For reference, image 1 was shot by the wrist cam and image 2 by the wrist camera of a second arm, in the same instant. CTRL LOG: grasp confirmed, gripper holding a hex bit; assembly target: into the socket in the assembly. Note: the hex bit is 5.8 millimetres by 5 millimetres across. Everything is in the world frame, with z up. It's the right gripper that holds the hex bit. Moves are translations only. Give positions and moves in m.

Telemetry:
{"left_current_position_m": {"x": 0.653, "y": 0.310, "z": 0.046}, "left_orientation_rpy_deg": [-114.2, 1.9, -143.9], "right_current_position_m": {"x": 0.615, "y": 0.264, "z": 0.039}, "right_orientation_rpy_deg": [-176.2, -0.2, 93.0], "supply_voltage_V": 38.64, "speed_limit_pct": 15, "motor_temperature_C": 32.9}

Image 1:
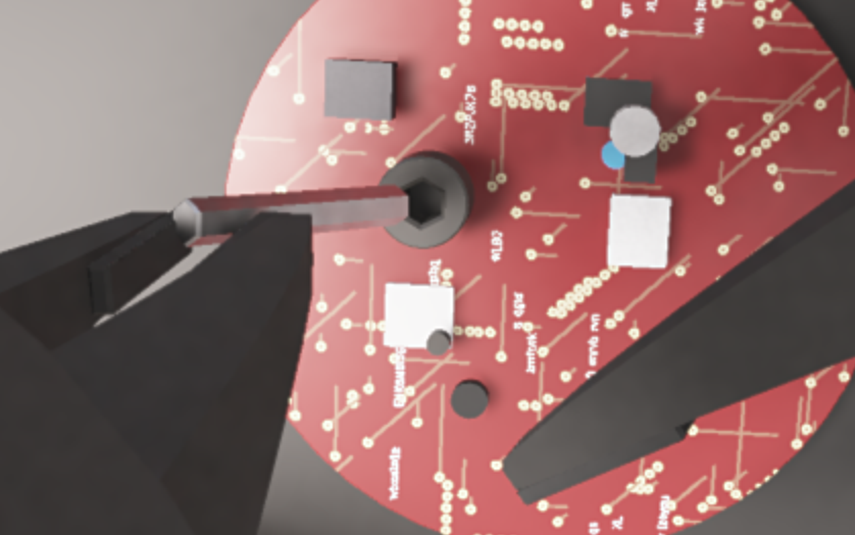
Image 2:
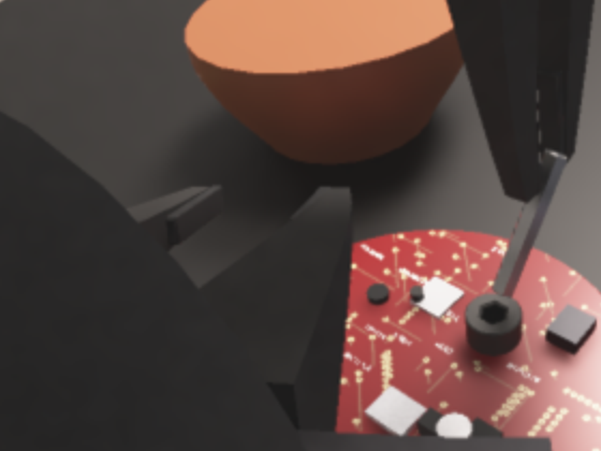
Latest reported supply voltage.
38.64 V
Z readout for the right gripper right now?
0.039 m
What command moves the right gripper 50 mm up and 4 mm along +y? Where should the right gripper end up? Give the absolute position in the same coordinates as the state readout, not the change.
{"x": 0.615, "y": 0.268, "z": 0.089}
